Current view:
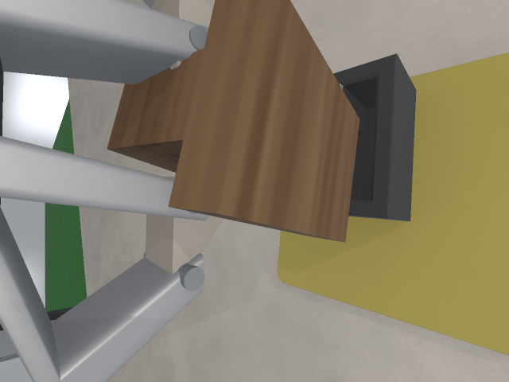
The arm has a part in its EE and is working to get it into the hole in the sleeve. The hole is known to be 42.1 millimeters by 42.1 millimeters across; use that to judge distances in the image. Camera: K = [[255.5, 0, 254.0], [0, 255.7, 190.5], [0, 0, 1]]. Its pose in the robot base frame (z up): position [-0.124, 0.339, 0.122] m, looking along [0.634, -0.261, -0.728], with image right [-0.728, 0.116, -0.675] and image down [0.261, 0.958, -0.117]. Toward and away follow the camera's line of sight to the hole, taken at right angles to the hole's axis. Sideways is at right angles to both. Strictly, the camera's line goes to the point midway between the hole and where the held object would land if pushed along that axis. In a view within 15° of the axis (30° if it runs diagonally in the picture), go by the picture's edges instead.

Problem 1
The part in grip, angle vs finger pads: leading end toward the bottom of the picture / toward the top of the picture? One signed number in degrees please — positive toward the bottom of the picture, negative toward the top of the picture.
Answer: 12
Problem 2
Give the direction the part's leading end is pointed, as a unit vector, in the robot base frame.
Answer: [0.13, 0.08, -0.99]
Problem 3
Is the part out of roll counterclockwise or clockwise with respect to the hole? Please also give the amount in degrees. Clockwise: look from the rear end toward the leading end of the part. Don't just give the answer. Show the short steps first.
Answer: Across its leading end, its midline runs from (287, 232) to (303, 125)
Matched to the hole, that would run from (288, 233) to (303, 125)
So it's rolled about 1° clockwise
=> clockwise, 1°
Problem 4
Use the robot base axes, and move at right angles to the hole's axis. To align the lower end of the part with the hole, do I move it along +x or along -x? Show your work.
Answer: Move toward the bottom of the picture ≈ -14.9 mm, along [0.61, 0.79, 0.00]
Move to the far side ≈ 1.6 mm, along [0.79, -0.61, 0.00]
x: -14.9 × 0.61 + 1.6 × 0.79 = -7.8 mm
=> -x
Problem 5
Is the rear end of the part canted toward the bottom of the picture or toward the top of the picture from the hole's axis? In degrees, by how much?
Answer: up, 8°
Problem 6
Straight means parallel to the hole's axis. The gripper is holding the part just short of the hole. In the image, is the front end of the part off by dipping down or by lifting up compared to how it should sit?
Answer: down
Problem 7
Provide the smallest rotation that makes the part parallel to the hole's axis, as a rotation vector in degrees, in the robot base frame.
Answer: [-5, 7, 0]
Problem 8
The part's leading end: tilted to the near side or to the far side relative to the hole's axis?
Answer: far side
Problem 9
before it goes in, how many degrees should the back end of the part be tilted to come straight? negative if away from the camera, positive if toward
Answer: -3°
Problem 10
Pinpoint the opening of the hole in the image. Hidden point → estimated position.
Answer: (316, 143)
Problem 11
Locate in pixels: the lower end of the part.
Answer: (295, 177)
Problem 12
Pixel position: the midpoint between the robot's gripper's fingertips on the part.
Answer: (250, 143)
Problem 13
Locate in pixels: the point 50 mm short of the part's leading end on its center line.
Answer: (194, 118)
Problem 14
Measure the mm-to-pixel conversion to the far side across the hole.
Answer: 2.2
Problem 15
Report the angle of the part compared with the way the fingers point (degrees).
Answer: 17°
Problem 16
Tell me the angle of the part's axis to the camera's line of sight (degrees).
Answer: 32°
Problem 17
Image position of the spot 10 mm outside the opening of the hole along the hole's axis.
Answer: (302, 136)
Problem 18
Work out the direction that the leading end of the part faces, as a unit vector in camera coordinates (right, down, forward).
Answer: [0.58, 0.23, 0.78]
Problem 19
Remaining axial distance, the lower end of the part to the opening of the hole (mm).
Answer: 6.2 mm
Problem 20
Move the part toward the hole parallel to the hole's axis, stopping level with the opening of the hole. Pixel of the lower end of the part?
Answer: (304, 180)
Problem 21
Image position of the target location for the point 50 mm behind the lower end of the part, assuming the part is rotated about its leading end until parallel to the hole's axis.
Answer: (177, 144)
